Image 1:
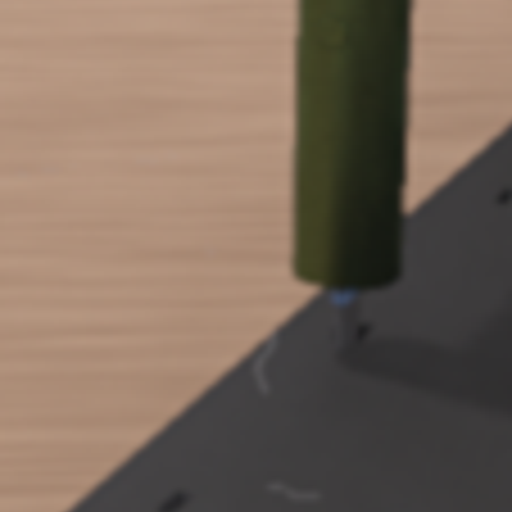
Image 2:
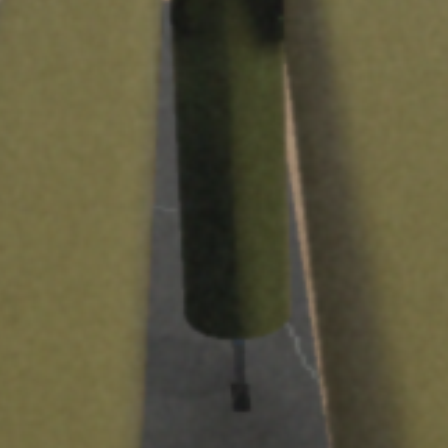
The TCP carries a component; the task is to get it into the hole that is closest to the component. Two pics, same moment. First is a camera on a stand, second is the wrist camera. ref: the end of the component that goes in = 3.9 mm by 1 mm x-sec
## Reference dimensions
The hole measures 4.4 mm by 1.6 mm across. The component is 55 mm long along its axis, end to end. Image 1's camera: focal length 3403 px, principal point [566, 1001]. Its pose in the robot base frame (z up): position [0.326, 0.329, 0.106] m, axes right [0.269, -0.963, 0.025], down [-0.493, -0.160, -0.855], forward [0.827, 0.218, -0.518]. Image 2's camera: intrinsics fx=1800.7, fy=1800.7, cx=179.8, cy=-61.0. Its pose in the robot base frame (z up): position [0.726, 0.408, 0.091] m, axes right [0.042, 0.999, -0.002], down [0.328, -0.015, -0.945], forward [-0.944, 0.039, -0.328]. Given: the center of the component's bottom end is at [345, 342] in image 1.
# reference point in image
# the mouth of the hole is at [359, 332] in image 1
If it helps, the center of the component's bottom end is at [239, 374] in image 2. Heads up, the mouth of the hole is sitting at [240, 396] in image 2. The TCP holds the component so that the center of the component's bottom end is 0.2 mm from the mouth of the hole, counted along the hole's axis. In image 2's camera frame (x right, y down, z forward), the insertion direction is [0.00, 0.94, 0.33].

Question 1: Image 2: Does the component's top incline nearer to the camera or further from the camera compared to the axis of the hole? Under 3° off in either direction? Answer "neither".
neither

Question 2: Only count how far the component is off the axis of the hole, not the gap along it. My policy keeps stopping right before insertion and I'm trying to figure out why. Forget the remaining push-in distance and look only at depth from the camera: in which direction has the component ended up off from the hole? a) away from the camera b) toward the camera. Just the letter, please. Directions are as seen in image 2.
a

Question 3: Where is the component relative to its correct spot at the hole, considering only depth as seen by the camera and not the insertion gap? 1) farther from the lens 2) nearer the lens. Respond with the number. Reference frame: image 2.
1

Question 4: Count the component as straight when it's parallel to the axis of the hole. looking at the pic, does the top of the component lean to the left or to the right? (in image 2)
left

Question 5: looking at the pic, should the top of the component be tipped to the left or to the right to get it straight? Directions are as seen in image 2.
right

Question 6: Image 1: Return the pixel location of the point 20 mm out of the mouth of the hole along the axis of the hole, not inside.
[357, 102]

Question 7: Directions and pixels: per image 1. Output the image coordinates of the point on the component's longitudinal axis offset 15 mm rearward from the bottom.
[350, 171]

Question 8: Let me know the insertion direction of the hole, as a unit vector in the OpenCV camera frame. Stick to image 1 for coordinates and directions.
[-0.03, 0.86, 0.52]

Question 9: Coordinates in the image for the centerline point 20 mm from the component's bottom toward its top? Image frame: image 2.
[232, 168]

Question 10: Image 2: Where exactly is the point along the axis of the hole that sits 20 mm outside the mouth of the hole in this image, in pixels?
[242, 188]

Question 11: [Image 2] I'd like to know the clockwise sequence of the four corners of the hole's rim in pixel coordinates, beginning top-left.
[230, 382], [248, 382], [250, 411], [232, 411]

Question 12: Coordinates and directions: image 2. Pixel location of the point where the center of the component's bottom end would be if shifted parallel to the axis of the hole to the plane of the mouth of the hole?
[239, 375]

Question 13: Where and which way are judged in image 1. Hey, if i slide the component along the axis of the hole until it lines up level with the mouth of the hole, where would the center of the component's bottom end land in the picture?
[345, 344]
